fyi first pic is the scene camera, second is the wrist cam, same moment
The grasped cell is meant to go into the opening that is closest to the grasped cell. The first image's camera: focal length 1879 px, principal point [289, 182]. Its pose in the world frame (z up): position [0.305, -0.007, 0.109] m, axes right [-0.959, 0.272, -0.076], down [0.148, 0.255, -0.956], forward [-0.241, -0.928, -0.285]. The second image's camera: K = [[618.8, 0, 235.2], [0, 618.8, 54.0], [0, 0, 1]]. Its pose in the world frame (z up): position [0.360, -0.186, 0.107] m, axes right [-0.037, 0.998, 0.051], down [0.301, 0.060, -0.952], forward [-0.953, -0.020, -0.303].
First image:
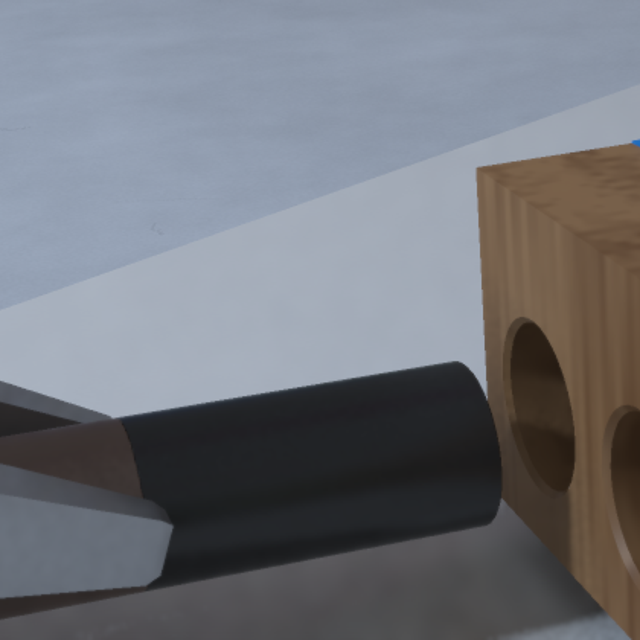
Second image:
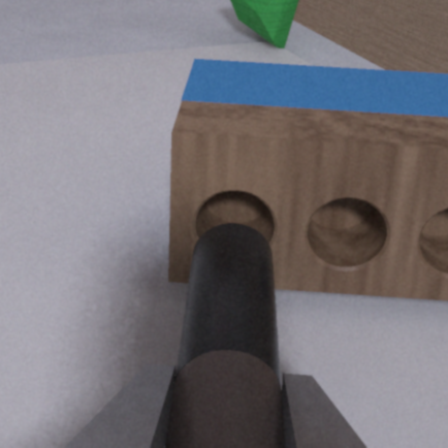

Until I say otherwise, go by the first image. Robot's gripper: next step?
Move the grasped cell 2.4 mm toward the top of the picture and 1.2 mm to the near side. Then guide it straight in.
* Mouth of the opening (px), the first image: [537, 407]
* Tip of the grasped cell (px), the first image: [471, 442]
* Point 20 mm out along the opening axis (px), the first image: [366, 440]
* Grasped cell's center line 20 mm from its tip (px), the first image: [298, 473]
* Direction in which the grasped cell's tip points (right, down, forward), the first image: [0.96, -0.13, 0.26]
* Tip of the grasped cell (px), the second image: [232, 257]
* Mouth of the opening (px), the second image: [234, 227]
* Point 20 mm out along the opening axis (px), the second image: [231, 282]
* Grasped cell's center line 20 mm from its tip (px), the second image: [230, 318]
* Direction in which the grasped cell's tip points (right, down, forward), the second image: [0.02, -0.28, 0.96]
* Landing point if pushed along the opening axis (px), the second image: [234, 237]
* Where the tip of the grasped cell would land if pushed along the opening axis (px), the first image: [538, 429]
